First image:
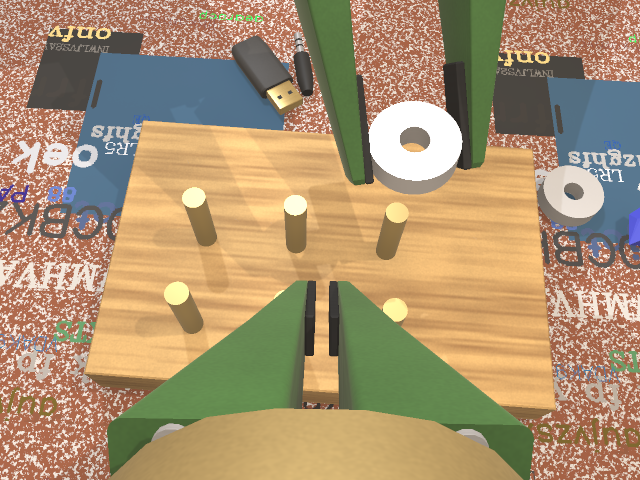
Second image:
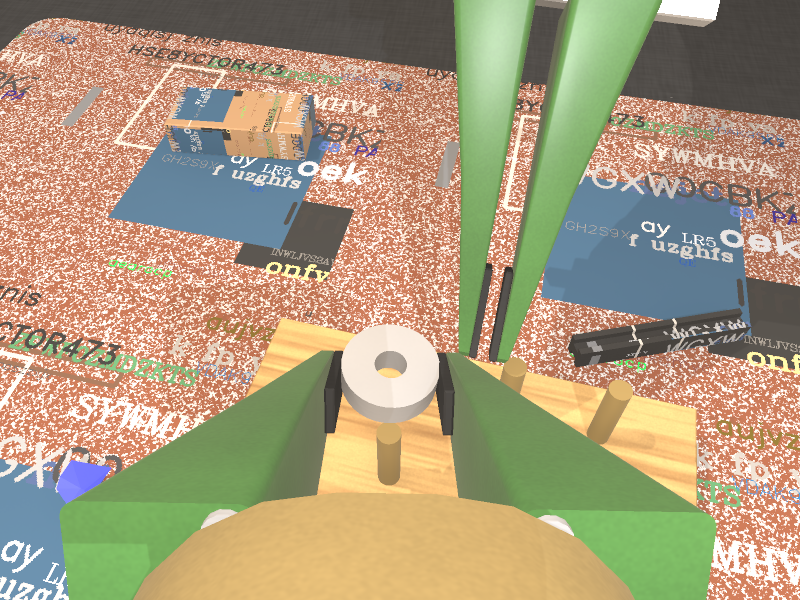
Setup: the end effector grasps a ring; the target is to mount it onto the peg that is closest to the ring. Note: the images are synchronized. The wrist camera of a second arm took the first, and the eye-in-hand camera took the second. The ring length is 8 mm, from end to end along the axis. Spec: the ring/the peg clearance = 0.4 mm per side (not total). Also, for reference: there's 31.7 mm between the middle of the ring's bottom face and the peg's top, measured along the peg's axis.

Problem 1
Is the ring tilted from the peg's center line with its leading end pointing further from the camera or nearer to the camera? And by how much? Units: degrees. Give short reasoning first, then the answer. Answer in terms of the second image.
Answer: If it were straight, the ring would be seen about 32° from end-on
It's seen about 32° from end-on
Its rear end leans 32 - 32 = 0°
Answer: 0°
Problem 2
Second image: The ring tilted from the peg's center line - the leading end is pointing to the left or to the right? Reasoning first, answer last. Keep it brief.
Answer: Leading end at (388, 381)
10 mm back along its center line: (391, 359)
If it were straight, that would be at (388, 359)
The difference has a component of 2.9 px to the right
At about 4.0 px/mm, that's 2.9 / 4.0 = 0.7 mm
Its rear end leans asin(0.7 / 10) = 4° that way, so its leading end points to the left
Answer: Left
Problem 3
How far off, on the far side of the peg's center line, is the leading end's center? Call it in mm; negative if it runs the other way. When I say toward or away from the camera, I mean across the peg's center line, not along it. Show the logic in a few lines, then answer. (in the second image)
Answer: The second image: leading end at (388, 381), peg at (388, 432)
The first image: leading end at (412, 155), peg at (397, 212)
Let g be the gap along the axis, d the offset away from the second image's camera, and s the offset to the right in the second image
s ≈ -0.1 mm
In the second image it looks 13.3 mm out along the axis: 0.46 g + 0.89 d = 13.3
In the first image it looks 16.3 mm out along the axis: 0.48 g - 0.77 d - 0.42 s = 16.3
Solving: g = 31.6 mm, d = -1.4 mm
Answer: -1.4
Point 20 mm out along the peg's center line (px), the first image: (406, 181)
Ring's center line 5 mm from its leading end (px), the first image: (413, 145)
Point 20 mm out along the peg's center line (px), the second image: (388, 399)
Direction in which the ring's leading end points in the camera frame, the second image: [-0.07, 0.61, 0.79]
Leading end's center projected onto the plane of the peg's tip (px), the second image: (388, 436)
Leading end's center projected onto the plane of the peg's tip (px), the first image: (396, 209)
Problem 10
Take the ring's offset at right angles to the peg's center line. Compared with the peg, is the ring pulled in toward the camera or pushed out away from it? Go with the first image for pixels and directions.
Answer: Pushed out
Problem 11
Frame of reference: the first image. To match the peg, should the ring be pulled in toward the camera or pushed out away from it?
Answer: Pulled in
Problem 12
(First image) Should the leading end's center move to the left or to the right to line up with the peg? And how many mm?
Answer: Right, 0.6 mm
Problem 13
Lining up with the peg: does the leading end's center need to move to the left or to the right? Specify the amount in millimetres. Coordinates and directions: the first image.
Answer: Right, 0.6 mm
